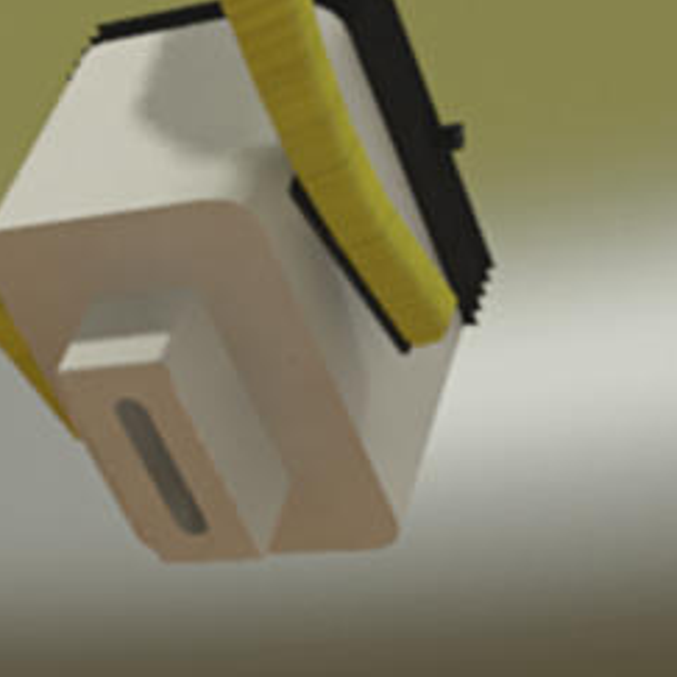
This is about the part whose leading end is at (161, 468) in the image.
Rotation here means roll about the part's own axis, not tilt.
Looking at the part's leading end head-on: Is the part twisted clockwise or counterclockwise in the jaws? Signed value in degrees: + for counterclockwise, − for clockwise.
-12.2
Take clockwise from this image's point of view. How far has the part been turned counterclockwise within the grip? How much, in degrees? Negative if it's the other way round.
-12.2
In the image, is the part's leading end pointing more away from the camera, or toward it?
toward
